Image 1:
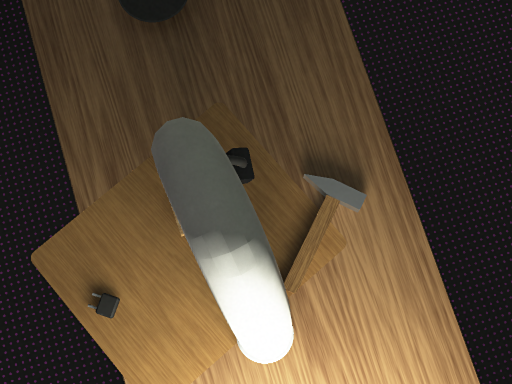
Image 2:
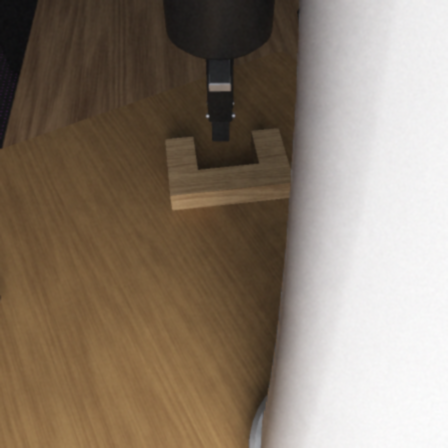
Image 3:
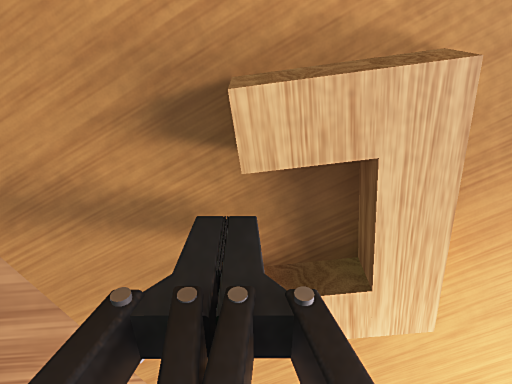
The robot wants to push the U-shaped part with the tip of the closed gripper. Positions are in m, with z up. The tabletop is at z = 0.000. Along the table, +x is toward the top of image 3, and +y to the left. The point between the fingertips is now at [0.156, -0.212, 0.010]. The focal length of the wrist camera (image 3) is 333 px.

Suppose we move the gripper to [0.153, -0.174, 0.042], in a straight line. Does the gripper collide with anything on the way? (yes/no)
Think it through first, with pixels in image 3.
Path of the gripper's tip: [227, 234] to [76, 312]
Height above the table: 0.010 m to 0.042 m
Nothing is in the way.
Answer: no
